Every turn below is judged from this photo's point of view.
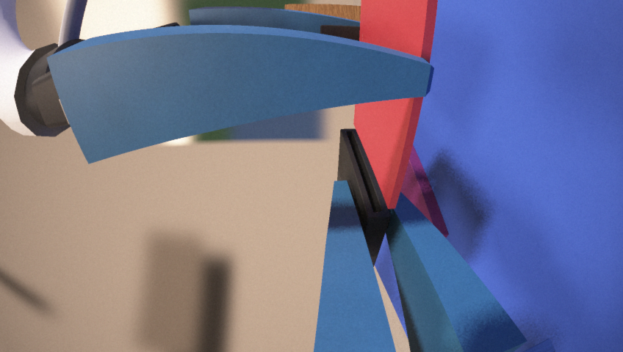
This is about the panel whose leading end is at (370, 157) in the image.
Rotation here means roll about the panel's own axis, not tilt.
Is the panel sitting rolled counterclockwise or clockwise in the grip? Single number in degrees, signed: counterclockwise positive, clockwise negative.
9.3
